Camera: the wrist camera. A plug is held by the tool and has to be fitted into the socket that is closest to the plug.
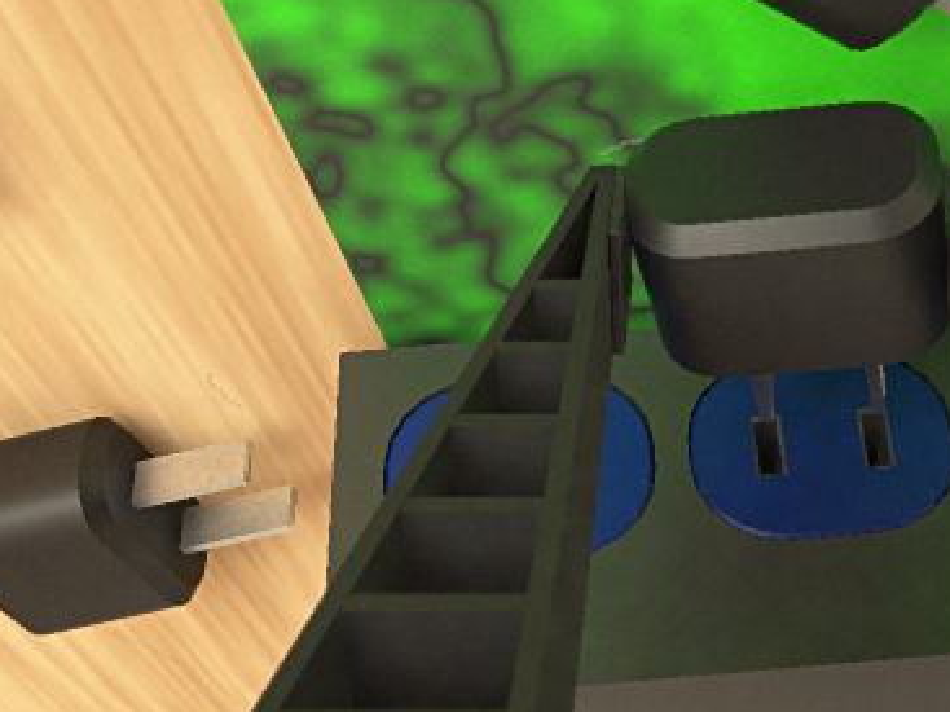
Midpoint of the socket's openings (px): (822, 441)
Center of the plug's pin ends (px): (822, 396)
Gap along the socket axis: 7 mm
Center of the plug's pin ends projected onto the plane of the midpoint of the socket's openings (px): (820, 430)
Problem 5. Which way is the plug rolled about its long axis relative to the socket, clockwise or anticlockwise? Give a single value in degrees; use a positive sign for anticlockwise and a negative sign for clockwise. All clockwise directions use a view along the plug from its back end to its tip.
-5
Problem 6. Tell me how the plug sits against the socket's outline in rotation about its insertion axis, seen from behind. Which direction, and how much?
Clockwise, 5 degrees
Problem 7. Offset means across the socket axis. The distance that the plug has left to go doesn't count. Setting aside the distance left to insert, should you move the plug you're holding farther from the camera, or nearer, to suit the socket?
Nearer
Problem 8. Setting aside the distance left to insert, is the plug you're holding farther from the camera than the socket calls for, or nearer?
Farther
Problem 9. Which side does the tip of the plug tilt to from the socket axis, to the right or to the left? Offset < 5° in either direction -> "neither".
Right
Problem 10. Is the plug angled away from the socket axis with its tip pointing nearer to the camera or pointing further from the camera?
Further
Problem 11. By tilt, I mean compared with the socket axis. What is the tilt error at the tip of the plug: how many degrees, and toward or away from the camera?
2° away from the camera
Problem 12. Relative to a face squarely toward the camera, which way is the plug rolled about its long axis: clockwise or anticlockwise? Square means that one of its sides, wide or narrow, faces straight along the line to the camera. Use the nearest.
Clockwise
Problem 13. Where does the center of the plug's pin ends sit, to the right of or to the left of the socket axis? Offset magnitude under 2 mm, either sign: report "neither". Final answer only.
neither
